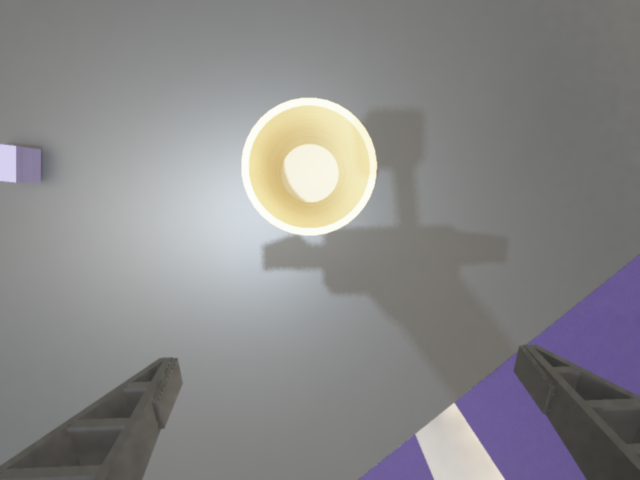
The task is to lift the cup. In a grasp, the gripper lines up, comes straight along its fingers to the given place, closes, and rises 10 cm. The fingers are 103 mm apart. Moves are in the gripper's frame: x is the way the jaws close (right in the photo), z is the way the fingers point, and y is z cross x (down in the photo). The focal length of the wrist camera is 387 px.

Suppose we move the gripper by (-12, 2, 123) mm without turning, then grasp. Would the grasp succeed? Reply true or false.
false

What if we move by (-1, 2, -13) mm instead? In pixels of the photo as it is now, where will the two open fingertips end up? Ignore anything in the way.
(165, 408) and (533, 394)

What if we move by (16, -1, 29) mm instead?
(247, 312) and (519, 303)

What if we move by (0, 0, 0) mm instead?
(179, 370) and (514, 358)

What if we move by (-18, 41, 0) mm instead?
(148, 465) and (445, 453)

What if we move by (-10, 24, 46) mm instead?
(197, 340) and (432, 332)

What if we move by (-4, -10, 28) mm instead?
(190, 295) and (472, 286)

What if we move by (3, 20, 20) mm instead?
(213, 374) and (488, 364)
